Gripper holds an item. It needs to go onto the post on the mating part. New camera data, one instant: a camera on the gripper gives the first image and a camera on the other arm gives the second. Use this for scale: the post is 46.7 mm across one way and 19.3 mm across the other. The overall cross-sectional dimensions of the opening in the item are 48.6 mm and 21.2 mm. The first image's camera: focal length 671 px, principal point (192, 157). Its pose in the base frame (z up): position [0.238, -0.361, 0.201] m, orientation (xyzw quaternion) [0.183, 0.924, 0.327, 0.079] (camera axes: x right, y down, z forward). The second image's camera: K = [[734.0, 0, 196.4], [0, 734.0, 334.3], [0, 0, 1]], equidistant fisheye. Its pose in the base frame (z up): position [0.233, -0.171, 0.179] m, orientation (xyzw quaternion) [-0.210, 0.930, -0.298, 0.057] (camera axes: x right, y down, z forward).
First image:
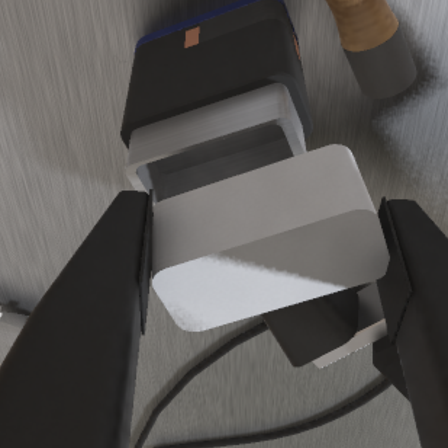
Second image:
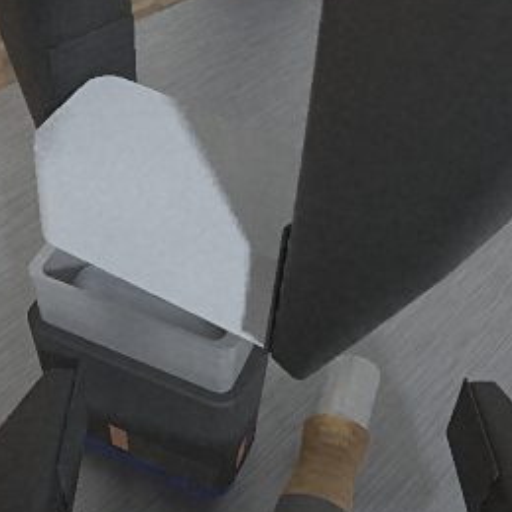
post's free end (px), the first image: (215, 168)
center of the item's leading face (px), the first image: (257, 206)
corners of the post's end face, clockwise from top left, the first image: (121, 167), (288, 114), (311, 169), (151, 216)
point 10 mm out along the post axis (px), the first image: (215, 194)
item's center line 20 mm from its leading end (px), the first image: (270, 266)
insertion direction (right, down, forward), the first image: [0.03, -0.63, 0.77]
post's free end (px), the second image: (144, 276)
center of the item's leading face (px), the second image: (184, 249)
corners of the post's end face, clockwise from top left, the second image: (71, 211), (269, 282), (231, 354), (23, 271)
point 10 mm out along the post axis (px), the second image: (143, 243)
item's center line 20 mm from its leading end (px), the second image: (195, 171)
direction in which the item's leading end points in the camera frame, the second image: [-0.10, 0.53, 0.84]
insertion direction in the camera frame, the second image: [-0.02, 0.58, 0.82]
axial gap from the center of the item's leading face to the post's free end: 15.7 mm
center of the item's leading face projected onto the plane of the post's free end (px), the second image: (184, 302)
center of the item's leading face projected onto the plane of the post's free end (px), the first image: (255, 165)
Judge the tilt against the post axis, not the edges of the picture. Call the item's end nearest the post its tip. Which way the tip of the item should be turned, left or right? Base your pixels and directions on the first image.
It should be turned to the right.
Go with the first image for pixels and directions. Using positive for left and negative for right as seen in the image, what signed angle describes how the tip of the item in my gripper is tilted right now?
5°
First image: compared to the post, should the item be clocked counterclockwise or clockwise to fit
counterclockwise
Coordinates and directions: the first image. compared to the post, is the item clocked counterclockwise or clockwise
clockwise
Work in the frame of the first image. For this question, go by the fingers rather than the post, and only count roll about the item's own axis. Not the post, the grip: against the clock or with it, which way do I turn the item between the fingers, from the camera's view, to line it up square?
with
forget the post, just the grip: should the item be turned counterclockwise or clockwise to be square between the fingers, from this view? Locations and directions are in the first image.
clockwise
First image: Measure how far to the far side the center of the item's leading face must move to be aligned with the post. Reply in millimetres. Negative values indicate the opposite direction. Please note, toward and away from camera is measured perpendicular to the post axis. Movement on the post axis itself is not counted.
0.8
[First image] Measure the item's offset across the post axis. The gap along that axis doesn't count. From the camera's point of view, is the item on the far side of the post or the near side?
The near side
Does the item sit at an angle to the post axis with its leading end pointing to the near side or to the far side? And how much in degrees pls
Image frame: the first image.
far side, 1 degree
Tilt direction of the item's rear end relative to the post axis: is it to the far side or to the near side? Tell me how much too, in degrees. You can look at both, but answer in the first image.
near side, 1 degree
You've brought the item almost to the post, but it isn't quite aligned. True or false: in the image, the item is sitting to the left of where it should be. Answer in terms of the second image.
False
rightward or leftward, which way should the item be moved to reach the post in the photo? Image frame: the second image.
leftward
